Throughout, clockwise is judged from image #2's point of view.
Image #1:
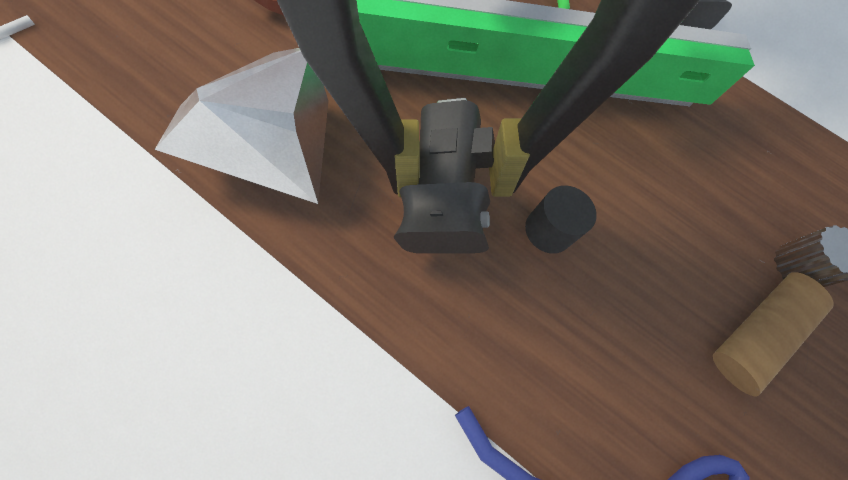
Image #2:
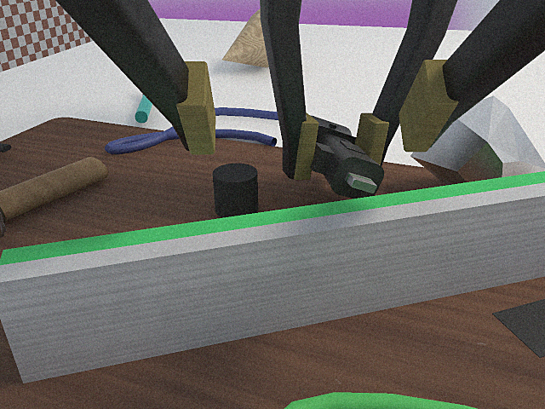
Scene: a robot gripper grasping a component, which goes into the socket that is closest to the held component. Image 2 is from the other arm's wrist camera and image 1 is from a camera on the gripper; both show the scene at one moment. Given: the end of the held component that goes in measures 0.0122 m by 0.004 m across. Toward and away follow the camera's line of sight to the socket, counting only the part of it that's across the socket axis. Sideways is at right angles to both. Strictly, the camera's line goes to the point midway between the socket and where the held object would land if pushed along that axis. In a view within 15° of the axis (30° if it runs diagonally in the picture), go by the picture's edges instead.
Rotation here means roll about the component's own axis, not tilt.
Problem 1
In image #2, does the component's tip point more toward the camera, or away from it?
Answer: toward
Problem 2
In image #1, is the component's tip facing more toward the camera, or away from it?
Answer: away
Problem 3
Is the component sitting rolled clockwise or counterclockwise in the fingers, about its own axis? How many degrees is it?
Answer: clockwise, 16°
